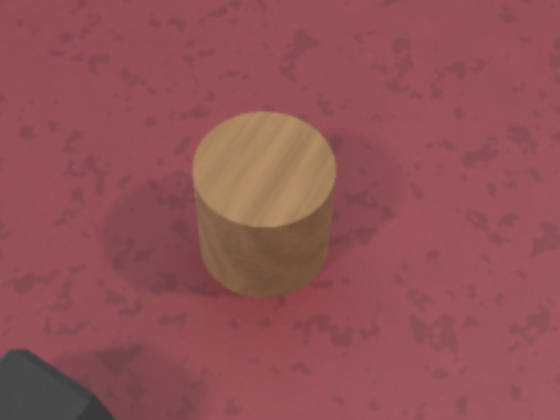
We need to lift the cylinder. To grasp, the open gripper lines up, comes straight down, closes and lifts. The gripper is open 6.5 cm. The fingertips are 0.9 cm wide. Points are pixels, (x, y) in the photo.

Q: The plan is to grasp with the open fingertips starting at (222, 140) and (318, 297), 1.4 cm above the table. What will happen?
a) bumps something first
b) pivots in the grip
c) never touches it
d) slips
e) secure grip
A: e
